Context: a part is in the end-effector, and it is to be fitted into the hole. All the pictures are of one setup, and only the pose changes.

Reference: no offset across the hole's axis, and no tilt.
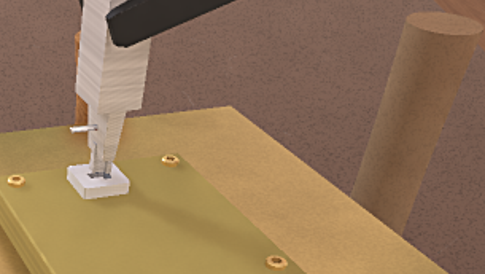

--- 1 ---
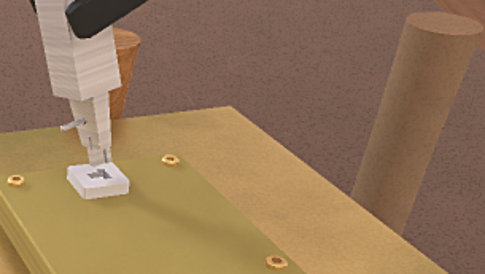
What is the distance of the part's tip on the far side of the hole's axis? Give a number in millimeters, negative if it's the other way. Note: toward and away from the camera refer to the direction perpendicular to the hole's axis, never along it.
0
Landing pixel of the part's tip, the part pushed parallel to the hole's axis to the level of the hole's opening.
[98, 174]

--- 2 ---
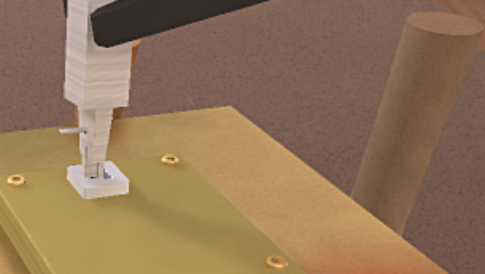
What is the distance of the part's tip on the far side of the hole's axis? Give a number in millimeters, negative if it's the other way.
-2
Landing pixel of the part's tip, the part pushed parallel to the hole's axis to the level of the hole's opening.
[91, 177]

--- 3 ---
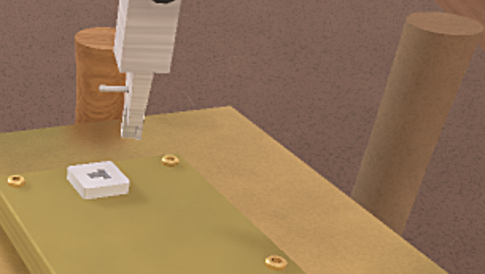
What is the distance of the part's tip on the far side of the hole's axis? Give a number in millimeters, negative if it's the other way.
-1
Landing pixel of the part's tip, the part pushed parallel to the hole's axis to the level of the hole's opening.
[124, 179]

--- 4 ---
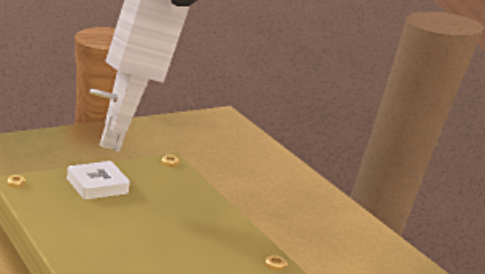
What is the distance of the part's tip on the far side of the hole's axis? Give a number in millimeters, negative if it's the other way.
-3
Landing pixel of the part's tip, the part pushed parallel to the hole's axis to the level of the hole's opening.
[104, 180]

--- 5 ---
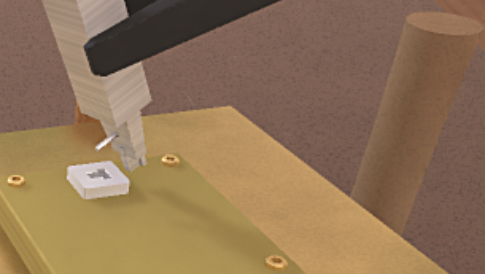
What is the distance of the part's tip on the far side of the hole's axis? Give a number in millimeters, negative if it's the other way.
+4
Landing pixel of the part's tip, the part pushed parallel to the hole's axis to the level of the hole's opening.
[133, 169]

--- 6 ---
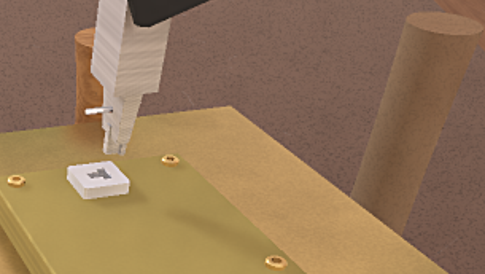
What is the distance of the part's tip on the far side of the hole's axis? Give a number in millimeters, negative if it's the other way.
0
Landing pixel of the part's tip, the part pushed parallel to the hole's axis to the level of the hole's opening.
[109, 175]

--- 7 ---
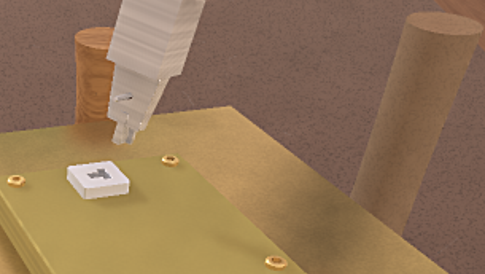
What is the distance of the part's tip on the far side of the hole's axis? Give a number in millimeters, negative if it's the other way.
-4
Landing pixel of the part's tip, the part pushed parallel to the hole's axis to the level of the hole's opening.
[114, 183]
